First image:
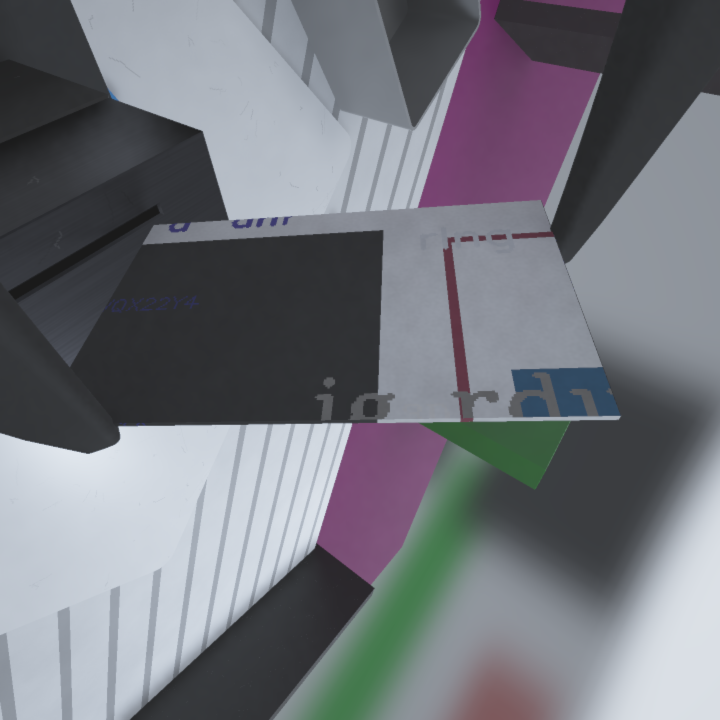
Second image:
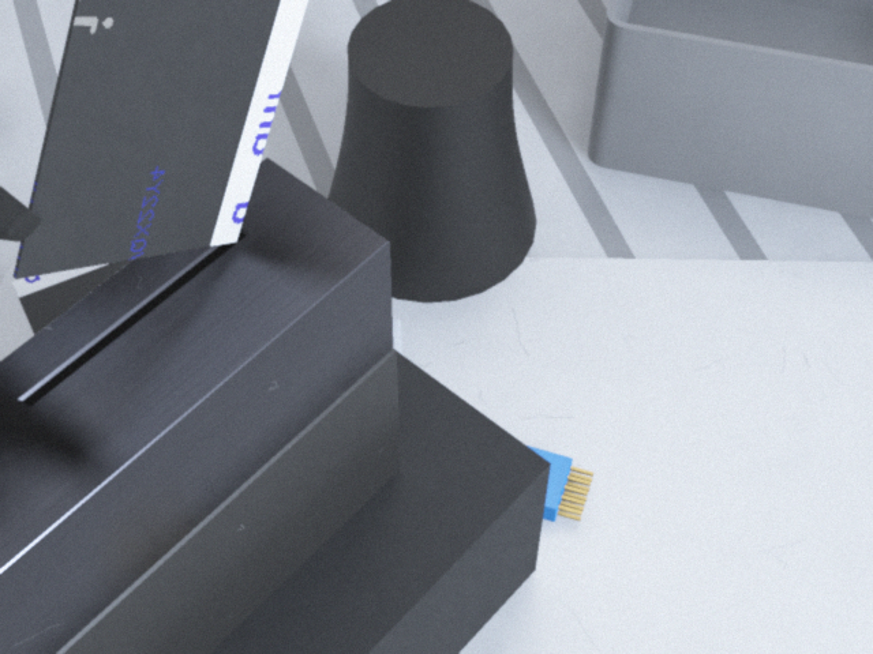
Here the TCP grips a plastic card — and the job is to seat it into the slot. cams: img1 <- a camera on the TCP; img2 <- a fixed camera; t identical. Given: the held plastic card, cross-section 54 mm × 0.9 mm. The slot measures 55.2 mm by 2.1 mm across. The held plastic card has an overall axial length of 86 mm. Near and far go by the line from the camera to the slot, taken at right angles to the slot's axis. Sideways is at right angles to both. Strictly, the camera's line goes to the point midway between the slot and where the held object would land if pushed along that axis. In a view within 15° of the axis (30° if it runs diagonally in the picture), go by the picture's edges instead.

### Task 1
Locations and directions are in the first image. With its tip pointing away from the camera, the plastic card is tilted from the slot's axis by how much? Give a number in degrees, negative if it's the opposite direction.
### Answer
-9
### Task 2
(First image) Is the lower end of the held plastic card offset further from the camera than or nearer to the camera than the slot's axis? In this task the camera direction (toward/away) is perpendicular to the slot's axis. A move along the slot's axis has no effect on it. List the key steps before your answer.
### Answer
The first image: tip at (106, 307), slot at (50, 274)
The second image: tip at (134, 258), slot at (139, 312)
Let g be the gap along the axis, d the offset away from the first image's camera, and s the offset downward in the first image
s ≈ -0.8 mm
In the first image it looks 10.4 mm out along the axis: 0.55 g + 0.84 d + 0.01 s = 10.4
In the second image it looks 9.8 mm out along the axis: 0.62 g - 0.52 d - 0.59 s = 9.8
Solving: g = 16.4 mm, d = 1.6 mm
=> Further
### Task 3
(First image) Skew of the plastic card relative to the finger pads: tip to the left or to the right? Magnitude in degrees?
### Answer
Left, 60°
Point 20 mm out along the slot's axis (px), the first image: (108, 313)
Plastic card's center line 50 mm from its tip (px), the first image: (364, 295)
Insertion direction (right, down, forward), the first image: [-0.80, -0.44, 0.40]
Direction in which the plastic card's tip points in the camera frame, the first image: [-0.99, 0.03, 0.11]
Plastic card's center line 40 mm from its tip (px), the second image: (188, 53)
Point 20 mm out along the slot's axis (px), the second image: (120, 246)
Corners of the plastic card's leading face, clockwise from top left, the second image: (19, 276), (228, 241), (231, 243), (22, 278)
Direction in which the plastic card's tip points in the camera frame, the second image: [-0.32, 0.86, 0.40]
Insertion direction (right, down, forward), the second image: [-0.01, 0.59, 0.81]
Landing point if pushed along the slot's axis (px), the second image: (148, 312)
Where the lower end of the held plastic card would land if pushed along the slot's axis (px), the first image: (60, 276)
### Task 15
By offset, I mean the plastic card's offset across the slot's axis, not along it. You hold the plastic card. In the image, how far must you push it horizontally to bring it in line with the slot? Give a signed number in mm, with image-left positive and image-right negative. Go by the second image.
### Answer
+1.8 mm
